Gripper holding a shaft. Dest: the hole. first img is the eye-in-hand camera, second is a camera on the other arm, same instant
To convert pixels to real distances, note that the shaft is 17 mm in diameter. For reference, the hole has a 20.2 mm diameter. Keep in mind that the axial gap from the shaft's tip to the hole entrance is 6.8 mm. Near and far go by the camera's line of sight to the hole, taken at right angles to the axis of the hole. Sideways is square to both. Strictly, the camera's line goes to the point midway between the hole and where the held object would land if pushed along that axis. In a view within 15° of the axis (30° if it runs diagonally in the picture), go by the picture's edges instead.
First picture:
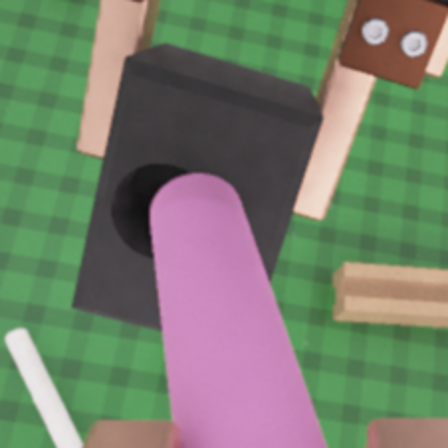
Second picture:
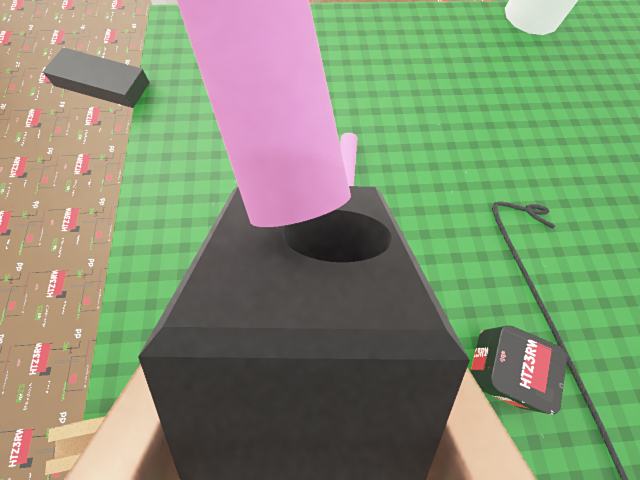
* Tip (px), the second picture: (300, 206)
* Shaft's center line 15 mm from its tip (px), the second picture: (274, 112)
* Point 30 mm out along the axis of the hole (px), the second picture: (348, 46)
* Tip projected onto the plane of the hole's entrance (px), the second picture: (299, 242)
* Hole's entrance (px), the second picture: (336, 232)
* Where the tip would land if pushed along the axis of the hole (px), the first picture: (200, 204)
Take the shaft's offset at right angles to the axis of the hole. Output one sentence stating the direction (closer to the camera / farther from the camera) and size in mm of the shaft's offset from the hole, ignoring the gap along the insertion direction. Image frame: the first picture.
The shaft is 4.9 mm closer to the camera.
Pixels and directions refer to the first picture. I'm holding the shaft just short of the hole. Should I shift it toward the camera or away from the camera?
I should shift it away from the camera.
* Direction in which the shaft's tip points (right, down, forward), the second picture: [0.25, 0.91, 0.33]
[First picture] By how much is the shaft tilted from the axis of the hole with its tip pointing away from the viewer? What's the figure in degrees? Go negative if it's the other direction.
-7
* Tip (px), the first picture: (196, 214)
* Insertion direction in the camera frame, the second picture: [-0.02, 0.88, 0.48]
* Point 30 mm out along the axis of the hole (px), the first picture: (131, 272)
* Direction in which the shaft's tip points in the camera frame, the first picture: [-0.22, -0.53, 0.82]
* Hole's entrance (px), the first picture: (162, 213)
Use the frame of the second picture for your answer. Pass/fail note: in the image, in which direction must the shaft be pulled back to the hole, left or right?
Right
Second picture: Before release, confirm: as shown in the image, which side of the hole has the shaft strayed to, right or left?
Left
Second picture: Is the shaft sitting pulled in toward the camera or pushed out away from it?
Pulled in toward the camera, 4.3 mm.
